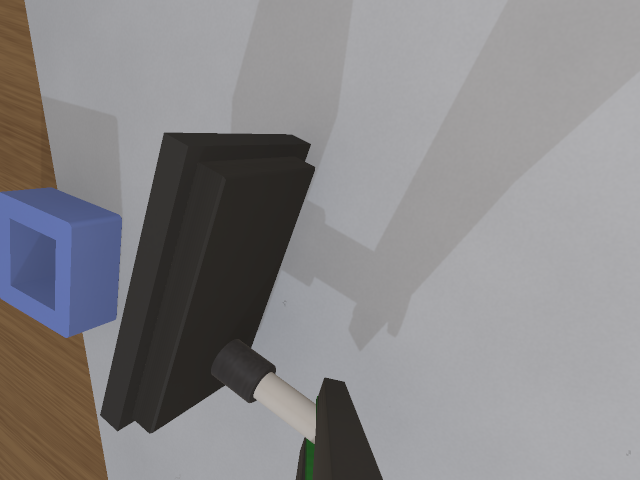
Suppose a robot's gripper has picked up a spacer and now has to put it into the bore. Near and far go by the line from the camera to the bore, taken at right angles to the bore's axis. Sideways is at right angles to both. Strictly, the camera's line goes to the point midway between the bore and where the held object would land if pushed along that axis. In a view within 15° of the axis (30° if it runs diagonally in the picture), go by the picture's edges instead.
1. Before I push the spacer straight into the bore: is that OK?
Yes. It's lined up and straight, so slide it straight in.
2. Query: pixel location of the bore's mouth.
(262, 384)
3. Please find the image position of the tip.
(263, 385)
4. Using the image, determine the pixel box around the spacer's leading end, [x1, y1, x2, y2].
[253, 372, 273, 398]
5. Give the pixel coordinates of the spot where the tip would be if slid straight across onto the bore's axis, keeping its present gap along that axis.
(263, 385)
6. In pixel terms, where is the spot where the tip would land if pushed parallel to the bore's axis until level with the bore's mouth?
(263, 384)
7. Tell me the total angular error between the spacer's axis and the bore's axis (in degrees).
0°
